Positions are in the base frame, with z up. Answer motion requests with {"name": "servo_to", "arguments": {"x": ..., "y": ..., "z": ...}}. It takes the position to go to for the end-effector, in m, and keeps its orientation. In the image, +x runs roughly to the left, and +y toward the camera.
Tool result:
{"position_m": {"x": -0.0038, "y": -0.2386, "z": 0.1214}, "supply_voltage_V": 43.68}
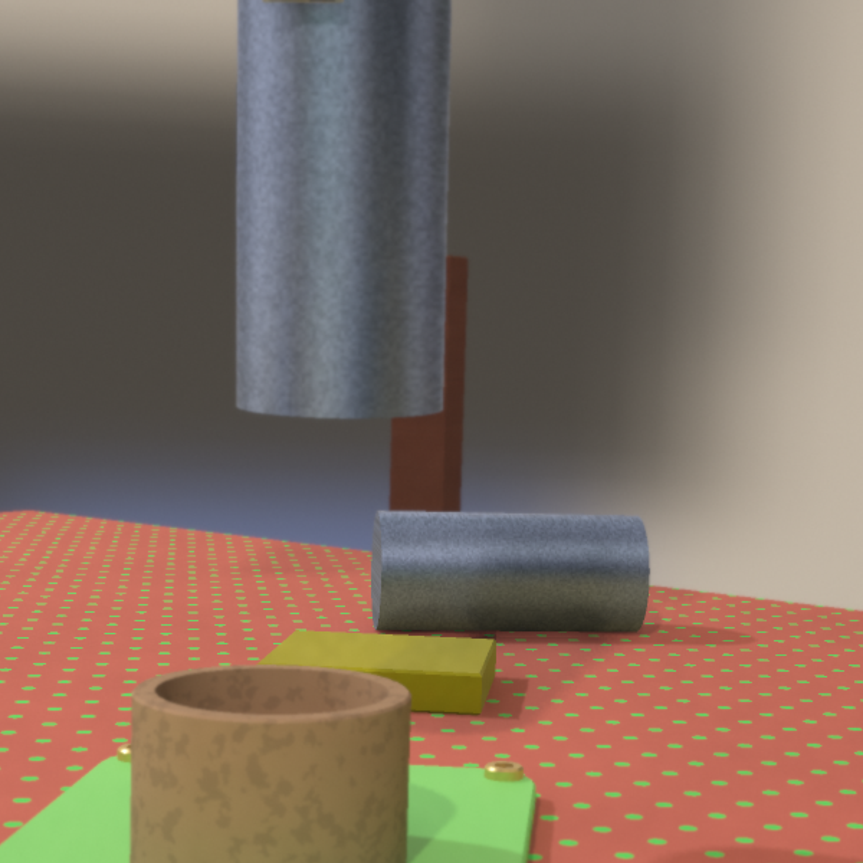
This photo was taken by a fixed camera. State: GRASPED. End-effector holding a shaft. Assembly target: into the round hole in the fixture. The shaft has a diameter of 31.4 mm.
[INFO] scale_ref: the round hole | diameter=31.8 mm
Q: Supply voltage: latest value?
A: 43.68 V
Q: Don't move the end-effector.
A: {"name": "servo_to", "arguments": {"x": -0.0038, "y": -0.2386, "z": 0.1214}}
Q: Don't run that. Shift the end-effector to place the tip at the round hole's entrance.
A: {"name": "servo_to", "arguments": {"x": -0.0002, "y": -0.2068, "z": 0.0837}}
